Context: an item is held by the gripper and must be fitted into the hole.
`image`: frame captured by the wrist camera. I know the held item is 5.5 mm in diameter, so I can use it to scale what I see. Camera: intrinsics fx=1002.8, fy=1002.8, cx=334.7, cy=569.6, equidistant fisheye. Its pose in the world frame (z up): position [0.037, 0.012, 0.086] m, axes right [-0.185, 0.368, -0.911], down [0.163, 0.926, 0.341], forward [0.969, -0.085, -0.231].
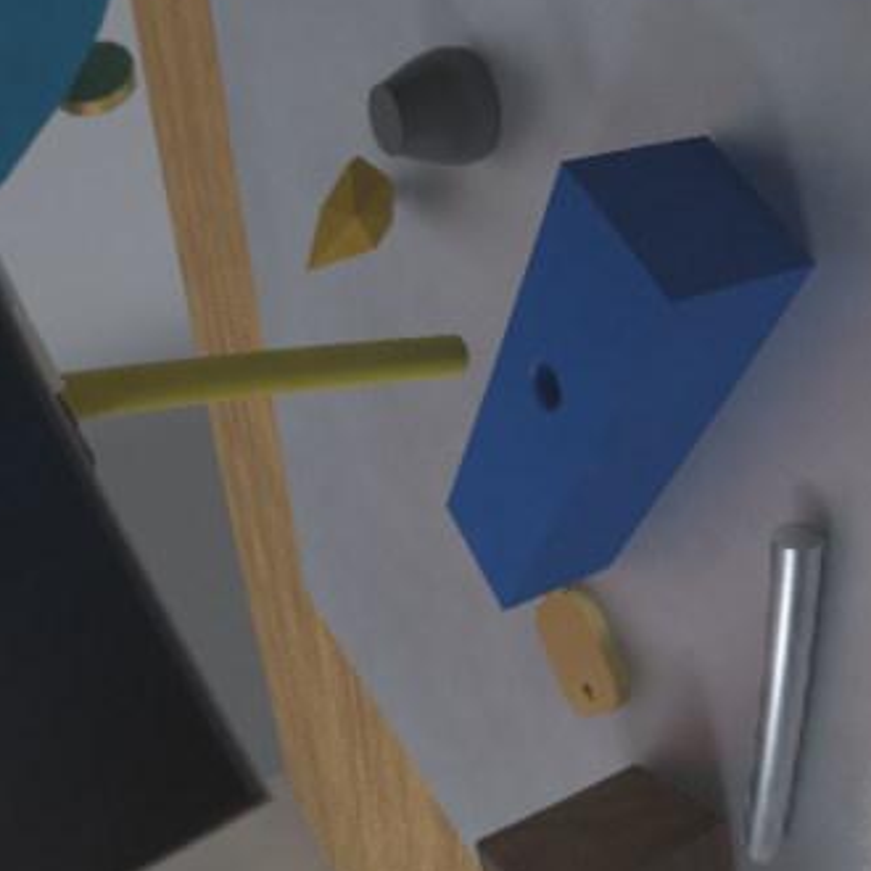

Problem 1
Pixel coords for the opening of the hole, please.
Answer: [544, 385]
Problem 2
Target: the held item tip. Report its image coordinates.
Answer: [460, 355]
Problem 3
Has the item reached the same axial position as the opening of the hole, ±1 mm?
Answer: No
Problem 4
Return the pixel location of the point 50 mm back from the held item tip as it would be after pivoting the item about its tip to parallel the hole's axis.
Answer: [90, 477]
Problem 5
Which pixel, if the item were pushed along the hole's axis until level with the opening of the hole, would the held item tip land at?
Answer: [520, 336]
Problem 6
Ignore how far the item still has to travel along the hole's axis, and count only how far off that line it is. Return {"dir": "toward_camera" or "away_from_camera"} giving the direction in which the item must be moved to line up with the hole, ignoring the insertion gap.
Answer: {"dir": "toward_camera"}
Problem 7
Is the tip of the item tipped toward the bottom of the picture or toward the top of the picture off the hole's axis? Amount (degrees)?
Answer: Down, 11°
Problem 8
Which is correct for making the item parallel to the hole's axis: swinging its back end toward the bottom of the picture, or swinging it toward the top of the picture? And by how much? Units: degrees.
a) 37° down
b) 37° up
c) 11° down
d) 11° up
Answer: c
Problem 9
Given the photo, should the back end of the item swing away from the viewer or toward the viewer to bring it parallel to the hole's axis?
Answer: Away
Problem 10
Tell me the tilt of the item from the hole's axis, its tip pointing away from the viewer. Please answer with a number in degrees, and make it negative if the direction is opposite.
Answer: 6
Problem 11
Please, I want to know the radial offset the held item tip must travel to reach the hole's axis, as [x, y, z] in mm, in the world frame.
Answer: [-0.5, 7.4, 0.0]
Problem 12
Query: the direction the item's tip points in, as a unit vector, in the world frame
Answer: [0.14, 0.16, -0.98]
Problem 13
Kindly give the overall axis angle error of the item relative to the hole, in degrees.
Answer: 12°
